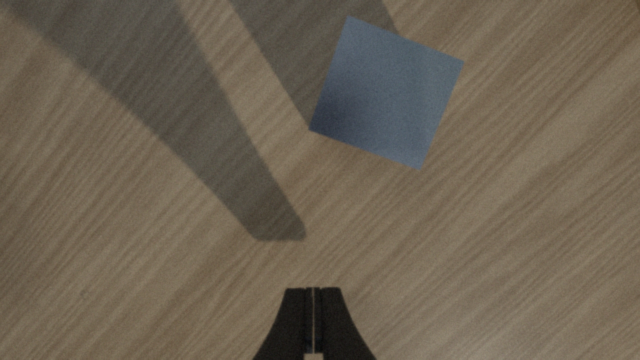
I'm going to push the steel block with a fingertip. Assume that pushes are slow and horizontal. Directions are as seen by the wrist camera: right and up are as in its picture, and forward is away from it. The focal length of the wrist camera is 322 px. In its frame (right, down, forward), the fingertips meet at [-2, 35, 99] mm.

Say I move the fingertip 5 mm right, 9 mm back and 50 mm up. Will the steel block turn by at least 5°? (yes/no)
yes

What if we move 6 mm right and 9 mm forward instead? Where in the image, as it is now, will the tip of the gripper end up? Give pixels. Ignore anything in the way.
[332, 283]
